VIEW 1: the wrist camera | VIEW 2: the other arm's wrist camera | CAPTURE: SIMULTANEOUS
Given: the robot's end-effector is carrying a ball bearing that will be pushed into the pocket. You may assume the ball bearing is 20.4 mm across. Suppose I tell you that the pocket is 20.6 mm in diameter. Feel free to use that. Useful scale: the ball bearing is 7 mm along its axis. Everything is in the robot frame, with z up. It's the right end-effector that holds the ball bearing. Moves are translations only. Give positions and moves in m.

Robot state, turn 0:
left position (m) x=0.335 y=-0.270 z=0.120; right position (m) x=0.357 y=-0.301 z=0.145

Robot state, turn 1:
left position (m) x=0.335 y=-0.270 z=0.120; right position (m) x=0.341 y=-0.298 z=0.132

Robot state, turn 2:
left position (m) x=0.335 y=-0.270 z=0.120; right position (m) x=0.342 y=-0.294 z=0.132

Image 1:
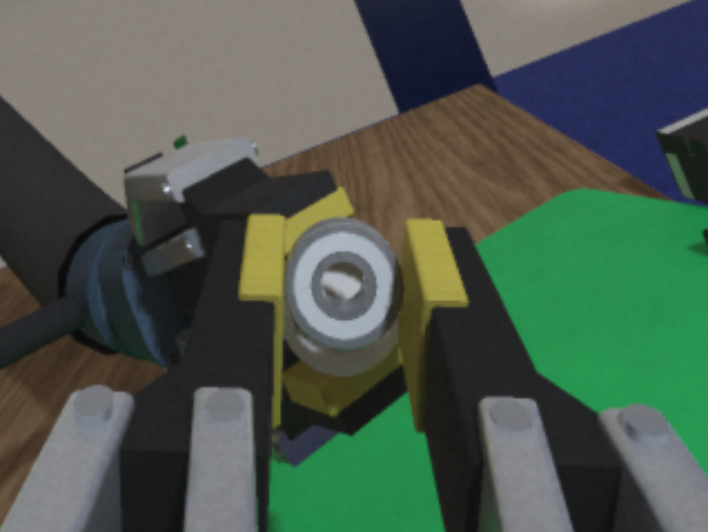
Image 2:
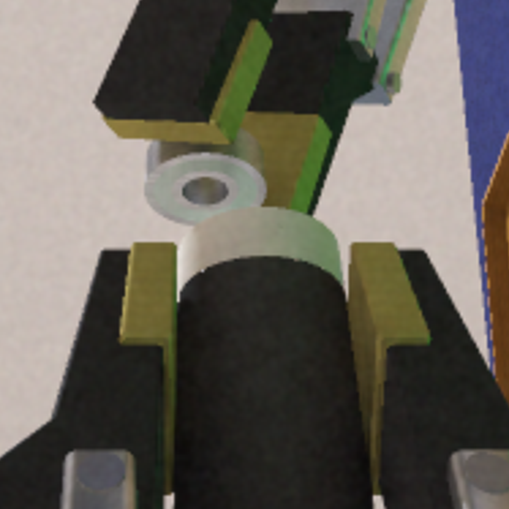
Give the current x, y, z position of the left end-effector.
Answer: x=0.335 y=-0.270 z=0.120
